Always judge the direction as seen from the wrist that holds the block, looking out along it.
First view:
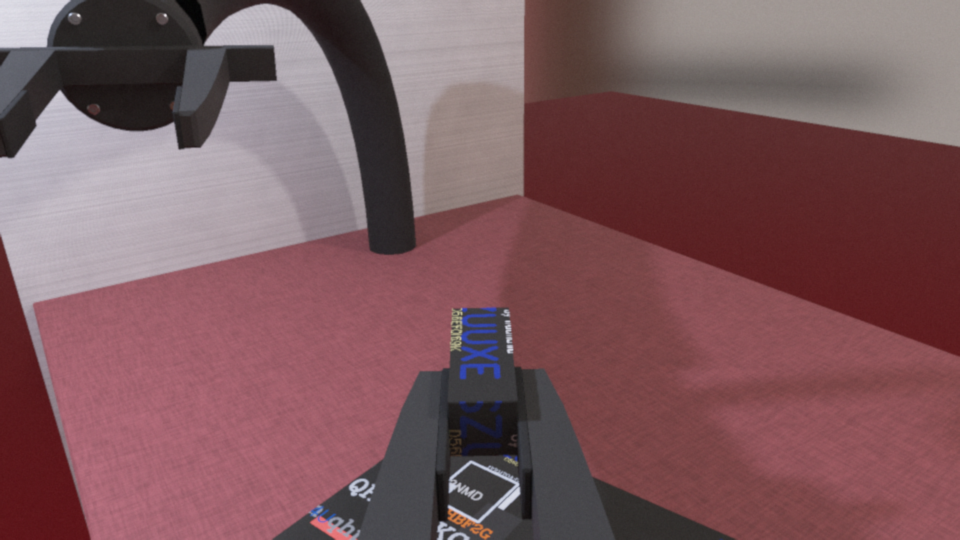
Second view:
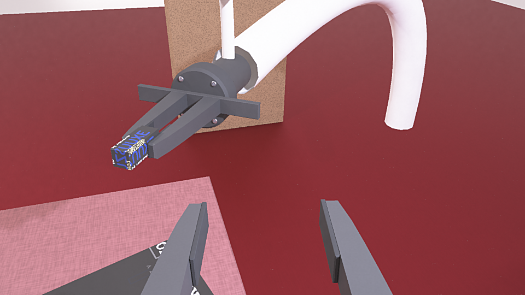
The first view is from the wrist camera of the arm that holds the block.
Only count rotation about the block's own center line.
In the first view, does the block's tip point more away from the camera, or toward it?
away
